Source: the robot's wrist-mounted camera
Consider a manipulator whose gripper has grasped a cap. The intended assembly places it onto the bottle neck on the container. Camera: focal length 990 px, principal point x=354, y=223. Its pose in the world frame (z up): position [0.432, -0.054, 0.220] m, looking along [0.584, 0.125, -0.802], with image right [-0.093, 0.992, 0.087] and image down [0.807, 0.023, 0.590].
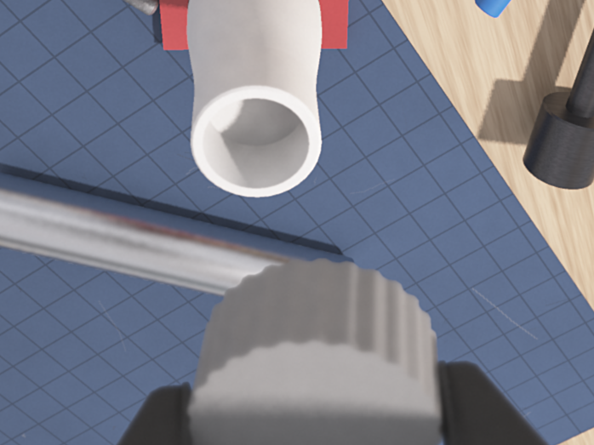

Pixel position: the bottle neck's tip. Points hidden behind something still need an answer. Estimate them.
x=256, y=144
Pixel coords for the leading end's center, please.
x=320, y=349
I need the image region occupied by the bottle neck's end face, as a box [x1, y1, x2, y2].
[193, 89, 318, 195]
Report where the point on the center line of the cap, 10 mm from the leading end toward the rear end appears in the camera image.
x=315, y=414
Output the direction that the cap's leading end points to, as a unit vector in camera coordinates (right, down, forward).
[0.02, -0.59, 0.81]
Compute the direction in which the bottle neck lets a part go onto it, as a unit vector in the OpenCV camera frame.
[-0.09, -0.59, 0.80]
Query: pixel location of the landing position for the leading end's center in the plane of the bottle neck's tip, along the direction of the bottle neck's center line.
x=300, y=114
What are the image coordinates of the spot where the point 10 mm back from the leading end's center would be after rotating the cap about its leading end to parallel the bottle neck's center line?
x=326, y=413
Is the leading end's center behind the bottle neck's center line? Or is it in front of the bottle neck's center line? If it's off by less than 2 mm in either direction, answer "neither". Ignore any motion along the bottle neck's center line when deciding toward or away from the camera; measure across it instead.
in front
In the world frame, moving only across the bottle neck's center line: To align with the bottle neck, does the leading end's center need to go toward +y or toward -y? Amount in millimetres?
-y, 7 mm
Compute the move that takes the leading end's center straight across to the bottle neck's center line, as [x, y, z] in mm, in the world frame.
[6.0, -6.8, 0.0]
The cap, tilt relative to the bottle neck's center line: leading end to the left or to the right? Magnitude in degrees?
right, 6.4°
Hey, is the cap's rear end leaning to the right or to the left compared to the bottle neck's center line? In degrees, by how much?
left, 6.4°
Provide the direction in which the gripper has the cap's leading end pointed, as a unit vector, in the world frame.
[-0.01, 0.11, -0.99]
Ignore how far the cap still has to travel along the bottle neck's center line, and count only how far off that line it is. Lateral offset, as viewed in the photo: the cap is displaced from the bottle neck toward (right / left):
Right
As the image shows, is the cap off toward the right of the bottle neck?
Yes
